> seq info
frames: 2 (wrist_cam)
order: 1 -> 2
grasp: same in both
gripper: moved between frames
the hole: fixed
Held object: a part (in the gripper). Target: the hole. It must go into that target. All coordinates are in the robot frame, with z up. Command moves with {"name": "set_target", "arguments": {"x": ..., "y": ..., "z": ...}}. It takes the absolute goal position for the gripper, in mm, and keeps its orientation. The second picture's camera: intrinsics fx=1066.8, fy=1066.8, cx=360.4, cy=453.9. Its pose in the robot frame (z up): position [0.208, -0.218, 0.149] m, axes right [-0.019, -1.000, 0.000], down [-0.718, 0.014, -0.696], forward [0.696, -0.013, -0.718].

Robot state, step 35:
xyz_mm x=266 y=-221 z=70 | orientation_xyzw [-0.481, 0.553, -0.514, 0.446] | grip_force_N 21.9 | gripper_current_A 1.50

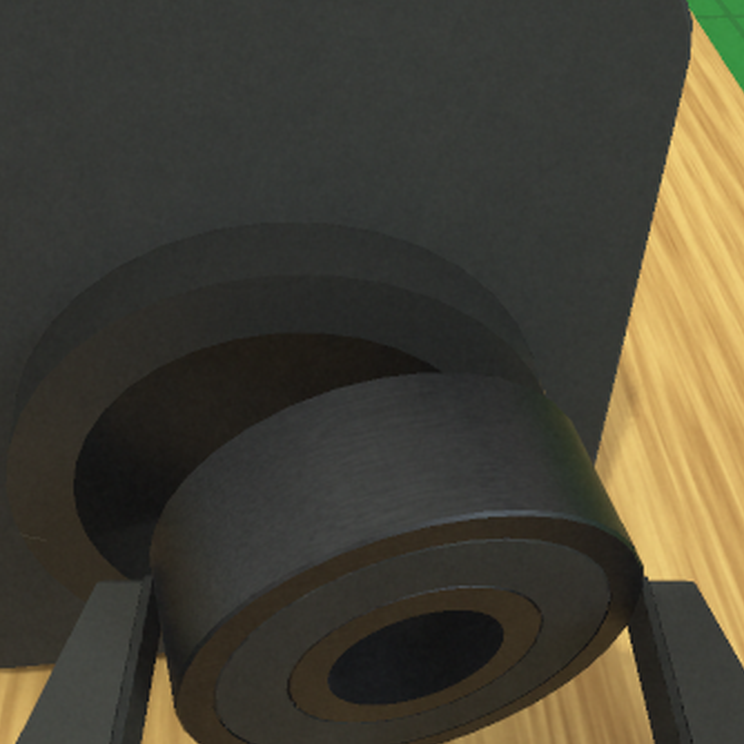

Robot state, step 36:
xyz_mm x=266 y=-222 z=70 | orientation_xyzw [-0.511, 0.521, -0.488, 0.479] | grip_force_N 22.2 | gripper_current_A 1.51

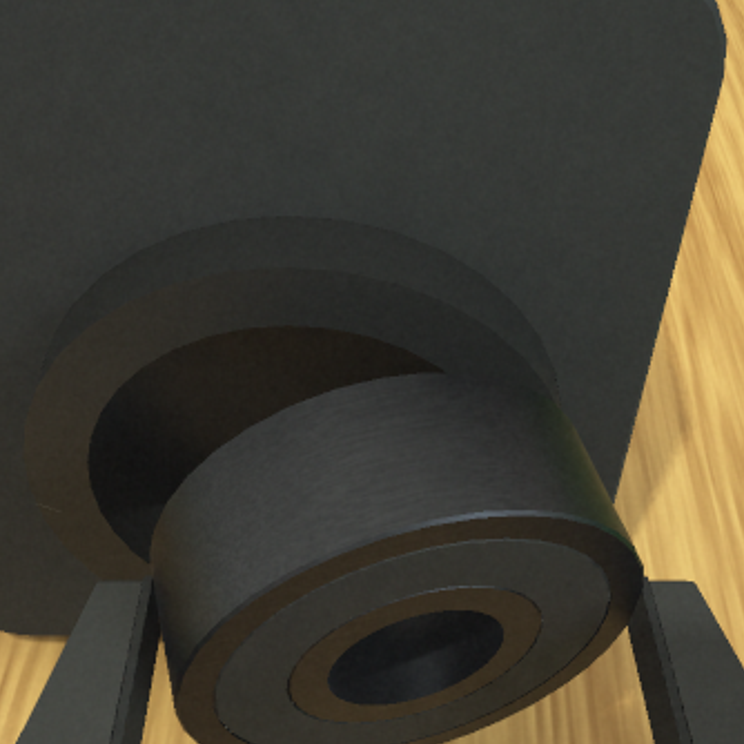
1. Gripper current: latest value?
1.51 A
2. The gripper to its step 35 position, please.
{"name": "set_target", "arguments": {"x": 266, "y": -221, "z": 70}}
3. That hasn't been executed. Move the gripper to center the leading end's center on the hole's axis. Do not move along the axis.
{"name": "set_target", "arguments": {"x": 266, "y": -214, "z": 67}}
